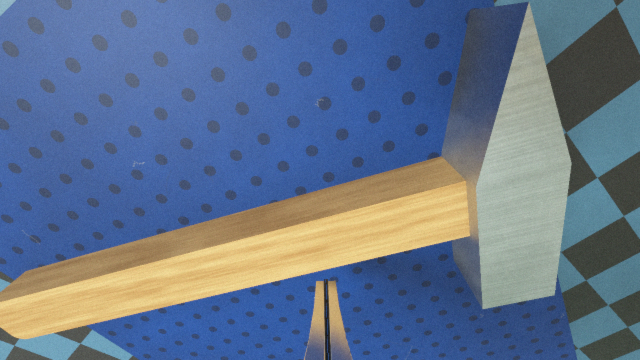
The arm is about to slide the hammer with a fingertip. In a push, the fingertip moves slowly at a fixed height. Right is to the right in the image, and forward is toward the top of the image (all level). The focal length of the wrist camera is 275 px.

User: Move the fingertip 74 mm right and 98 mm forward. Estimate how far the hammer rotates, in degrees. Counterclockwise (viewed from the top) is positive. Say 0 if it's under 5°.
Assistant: -21

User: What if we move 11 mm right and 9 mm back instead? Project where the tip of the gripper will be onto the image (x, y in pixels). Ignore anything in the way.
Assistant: (349, 301)

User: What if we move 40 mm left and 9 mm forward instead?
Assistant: (237, 276)

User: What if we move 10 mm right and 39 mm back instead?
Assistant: (344, 340)

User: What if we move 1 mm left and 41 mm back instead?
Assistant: (324, 342)

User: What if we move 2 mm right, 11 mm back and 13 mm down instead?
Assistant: (328, 284)

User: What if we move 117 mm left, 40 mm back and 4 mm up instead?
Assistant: (100, 349)
